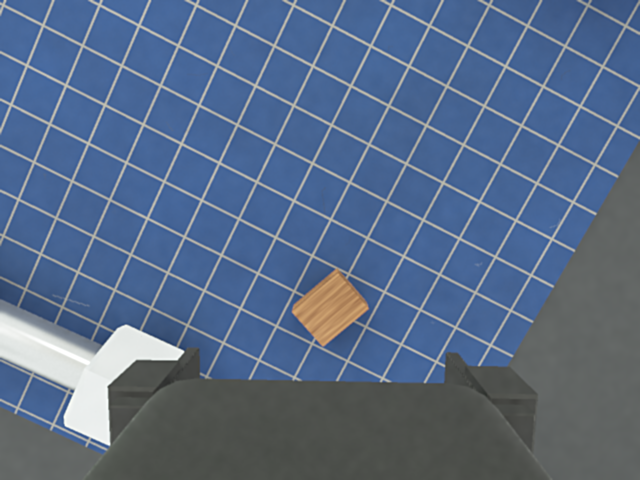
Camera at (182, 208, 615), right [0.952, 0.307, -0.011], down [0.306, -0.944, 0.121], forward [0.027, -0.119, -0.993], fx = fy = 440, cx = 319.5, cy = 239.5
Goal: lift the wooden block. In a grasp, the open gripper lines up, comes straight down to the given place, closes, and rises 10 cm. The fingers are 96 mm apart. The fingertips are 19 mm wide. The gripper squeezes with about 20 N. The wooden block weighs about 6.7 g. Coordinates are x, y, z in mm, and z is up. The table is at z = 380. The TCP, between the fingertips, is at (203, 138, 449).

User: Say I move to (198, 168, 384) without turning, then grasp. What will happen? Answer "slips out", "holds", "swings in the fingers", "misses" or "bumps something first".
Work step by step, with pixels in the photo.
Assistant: Open fingertips: (241, 265) and (422, 268)
Their height above the table: 4 mm
Way in: clear.
The fingers overlap it by 10 mm from their tips.
They meet a corner or a slope.
That's too steep for friction to hold.
Answer: slips out
